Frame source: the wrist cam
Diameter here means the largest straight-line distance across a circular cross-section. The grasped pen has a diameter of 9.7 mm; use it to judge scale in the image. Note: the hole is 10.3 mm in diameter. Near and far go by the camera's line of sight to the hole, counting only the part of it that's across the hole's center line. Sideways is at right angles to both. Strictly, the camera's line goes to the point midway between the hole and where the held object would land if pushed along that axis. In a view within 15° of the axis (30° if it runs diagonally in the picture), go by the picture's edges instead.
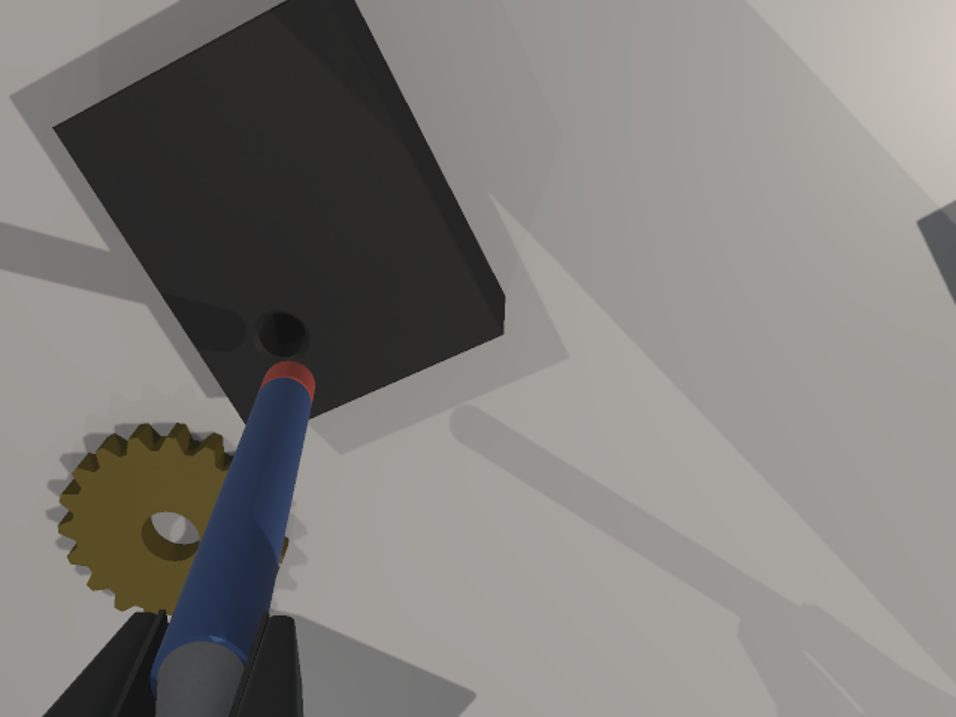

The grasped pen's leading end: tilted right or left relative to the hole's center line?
left
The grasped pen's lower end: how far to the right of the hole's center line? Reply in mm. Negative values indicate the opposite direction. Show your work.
Leading end at (289, 384), hole at (281, 336)
Gap along the axis ≈ 24.3 mm
Pushed straight in, it lands at (313, 335)
Its miss has a component of 27.9 px right
Scale that way ≈ 4.79 px/mm
Offset = 27.9 / 4.79 = 5.8 mm
Answer: 5.8
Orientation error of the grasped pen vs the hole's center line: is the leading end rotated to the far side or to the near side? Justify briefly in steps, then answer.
If it were straight, the grasped pen would be seen about 28° from end-on
It's seen about 17° from end-on
Its rear end leans 28 - 17 = 11° to the near side, so its leading end points to the far side
Answer: far side
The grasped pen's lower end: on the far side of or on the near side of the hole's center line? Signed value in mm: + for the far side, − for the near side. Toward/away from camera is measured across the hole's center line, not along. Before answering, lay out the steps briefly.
Leading end at (289, 384), hole at (281, 336)
Gap along the axis ≈ 24.3 mm
Pushed straight in, it lands at (313, 335)
Its miss has a component of 16.7 px to the near side
Scale that way ≈ 4.26 px/mm
Offset = 16.7 / 4.26 = 3.9 mm
Answer: -3.9
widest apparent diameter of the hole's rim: 49 px
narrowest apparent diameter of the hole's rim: 43 px
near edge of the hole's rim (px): (291, 317)
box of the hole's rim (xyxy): [257, 314, 305, 359]
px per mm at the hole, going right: 4.8
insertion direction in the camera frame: [0.04, -0.40, 0.91]
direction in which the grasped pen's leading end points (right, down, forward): [-0.10, -0.26, 0.96]
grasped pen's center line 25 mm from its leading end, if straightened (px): (257, 448)
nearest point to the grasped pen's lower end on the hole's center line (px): (253, 386)
